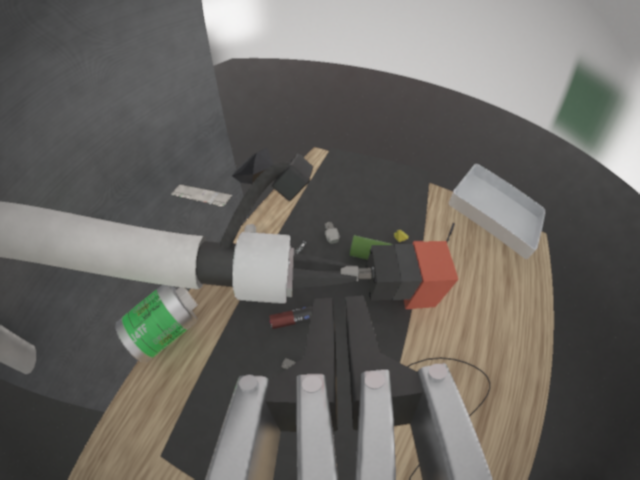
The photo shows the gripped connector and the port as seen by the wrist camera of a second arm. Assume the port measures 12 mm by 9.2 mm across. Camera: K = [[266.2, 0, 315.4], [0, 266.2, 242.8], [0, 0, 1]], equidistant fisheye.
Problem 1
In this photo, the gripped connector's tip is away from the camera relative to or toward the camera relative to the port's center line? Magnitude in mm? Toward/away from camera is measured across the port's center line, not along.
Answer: Unclear from this view: somewhere between 11 mm toward and 13 mm away. I'd look again from closer, or from another side.
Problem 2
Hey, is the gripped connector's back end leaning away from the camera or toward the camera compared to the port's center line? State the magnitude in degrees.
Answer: 5.9° away
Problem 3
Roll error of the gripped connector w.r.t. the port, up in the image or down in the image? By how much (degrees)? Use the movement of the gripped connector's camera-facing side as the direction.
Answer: Unclear from this view: probably between 64.0° up and 17.0° up. A closer look or another angle would help.
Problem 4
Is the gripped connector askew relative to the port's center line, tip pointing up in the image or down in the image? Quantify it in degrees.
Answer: 0.6° up
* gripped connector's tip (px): (370, 273)
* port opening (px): (373, 271)
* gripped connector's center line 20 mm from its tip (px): (353, 273)
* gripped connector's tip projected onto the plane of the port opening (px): (372, 273)
